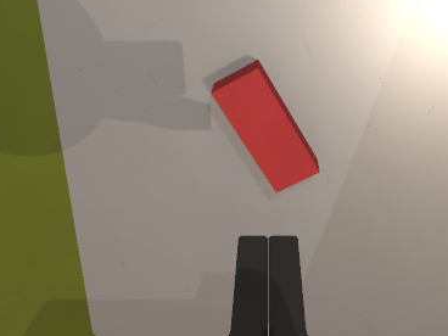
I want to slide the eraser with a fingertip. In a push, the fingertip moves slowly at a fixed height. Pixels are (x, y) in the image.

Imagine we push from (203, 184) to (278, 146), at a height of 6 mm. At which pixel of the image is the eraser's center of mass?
(267, 128)

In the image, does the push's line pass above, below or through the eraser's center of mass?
Below it

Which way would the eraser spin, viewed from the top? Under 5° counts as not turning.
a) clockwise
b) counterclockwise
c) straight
b
